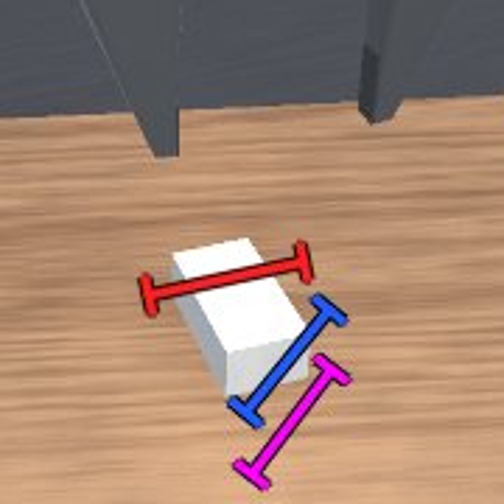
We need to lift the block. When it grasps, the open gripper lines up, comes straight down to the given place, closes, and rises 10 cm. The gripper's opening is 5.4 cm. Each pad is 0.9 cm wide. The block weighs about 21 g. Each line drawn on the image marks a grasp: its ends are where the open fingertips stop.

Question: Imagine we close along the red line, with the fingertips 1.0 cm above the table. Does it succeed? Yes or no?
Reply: Yes
